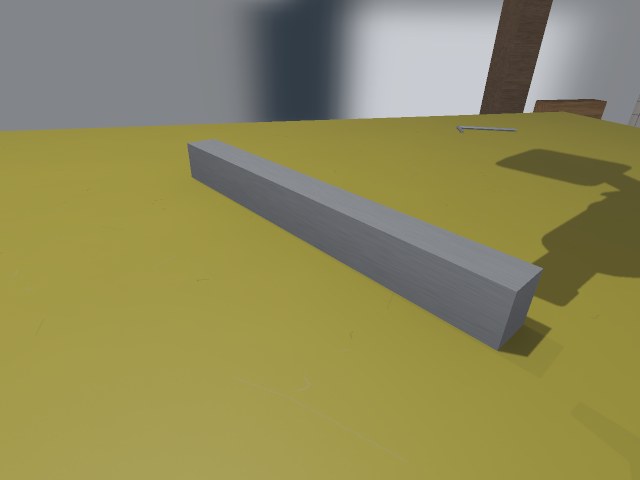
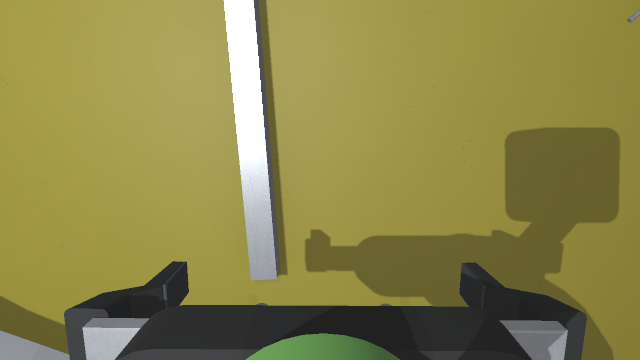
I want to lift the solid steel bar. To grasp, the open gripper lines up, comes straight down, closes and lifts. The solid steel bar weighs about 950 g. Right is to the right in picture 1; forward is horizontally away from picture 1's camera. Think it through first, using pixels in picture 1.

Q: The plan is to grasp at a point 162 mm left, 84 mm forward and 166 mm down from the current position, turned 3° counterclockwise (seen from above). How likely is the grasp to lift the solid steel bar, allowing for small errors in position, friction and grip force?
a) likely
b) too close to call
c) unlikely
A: Open fingertips: [104, 180] and [247, 152]
Their height above the table: 7 mm
Way in: clear.
Between the pads: nothing. They close 2 mm to the side of it.
Answer: c
